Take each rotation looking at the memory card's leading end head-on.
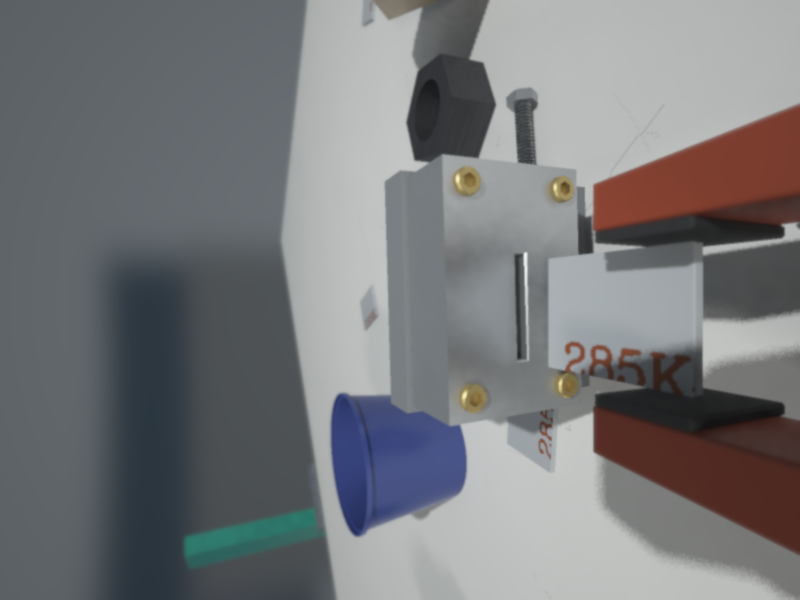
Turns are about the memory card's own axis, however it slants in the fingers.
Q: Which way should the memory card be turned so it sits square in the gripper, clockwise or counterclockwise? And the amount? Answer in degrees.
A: 0°
